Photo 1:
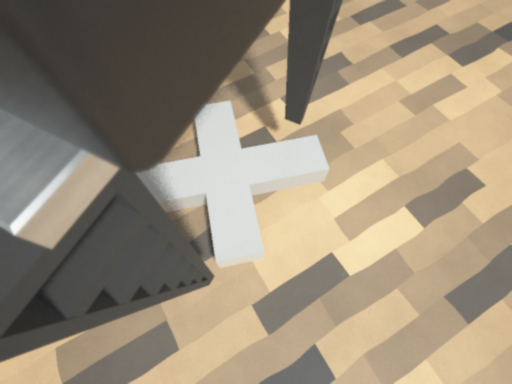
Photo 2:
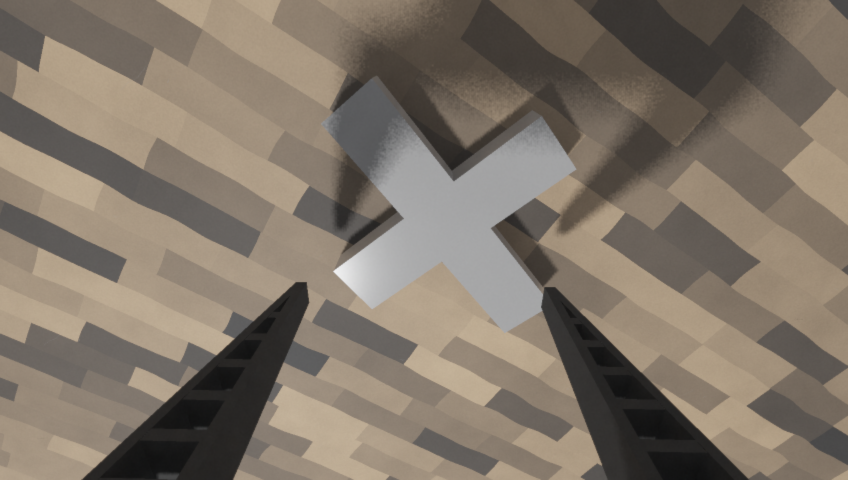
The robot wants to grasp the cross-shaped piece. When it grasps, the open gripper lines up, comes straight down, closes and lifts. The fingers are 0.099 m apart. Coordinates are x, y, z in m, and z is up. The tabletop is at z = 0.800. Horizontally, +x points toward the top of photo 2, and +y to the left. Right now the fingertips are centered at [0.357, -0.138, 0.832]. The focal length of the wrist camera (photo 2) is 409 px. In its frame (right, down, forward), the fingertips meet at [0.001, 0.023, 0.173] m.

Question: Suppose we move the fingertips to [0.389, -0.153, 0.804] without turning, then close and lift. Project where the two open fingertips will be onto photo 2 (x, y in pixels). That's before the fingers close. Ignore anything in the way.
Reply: [350, 198] and [570, 202]

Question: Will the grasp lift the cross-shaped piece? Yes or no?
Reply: Yes

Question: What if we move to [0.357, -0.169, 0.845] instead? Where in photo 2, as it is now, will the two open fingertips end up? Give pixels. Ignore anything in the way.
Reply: [378, 311] and [631, 316]

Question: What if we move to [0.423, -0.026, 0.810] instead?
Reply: [28, 123] and [272, 128]

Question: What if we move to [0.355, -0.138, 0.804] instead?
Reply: [324, 265] and [527, 269]
